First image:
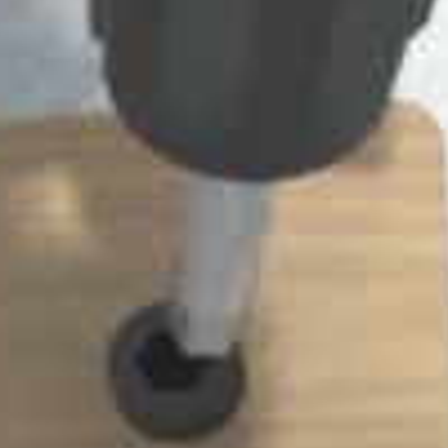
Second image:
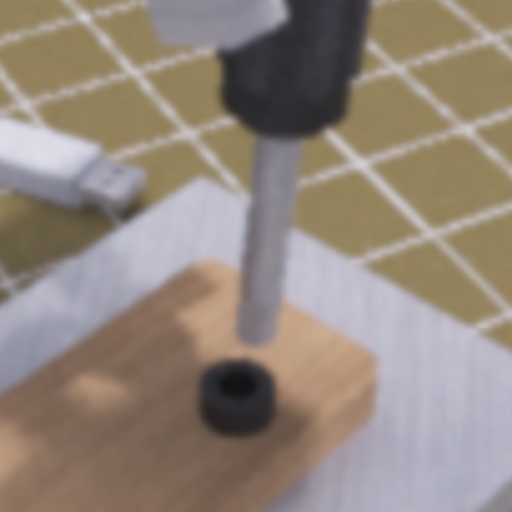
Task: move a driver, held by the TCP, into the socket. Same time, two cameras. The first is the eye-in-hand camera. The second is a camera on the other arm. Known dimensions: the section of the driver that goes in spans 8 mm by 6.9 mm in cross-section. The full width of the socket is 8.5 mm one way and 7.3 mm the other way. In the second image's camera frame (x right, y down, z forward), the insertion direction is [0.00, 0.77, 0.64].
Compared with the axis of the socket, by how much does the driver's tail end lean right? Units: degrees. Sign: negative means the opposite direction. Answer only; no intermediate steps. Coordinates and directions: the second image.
4
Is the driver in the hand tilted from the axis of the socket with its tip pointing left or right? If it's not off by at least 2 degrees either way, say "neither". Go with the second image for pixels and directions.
Left
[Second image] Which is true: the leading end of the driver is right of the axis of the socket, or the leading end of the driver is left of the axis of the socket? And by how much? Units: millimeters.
Right, 3 mm
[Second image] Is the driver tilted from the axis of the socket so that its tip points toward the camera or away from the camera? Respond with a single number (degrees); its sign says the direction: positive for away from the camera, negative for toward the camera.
-7
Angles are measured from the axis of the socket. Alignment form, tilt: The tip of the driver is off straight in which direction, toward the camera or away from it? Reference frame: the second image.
The tip is off straight by 7° toward the camera.
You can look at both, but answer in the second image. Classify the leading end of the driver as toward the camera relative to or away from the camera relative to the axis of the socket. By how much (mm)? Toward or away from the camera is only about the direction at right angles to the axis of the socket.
Away, 3 mm
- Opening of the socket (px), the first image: (173, 359)
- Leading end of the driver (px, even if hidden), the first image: (206, 326)
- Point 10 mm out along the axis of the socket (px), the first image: (164, 323)
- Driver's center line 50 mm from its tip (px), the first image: (250, 56)
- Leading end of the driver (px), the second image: (254, 338)
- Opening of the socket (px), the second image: (238, 384)
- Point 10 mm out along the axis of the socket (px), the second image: (238, 345)
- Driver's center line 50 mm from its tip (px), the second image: (284, 98)
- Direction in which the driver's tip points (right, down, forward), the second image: [-0.08, 0.83, 0.55]
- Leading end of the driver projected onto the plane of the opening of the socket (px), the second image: (253, 373)
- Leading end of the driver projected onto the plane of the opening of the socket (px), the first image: (213, 359)
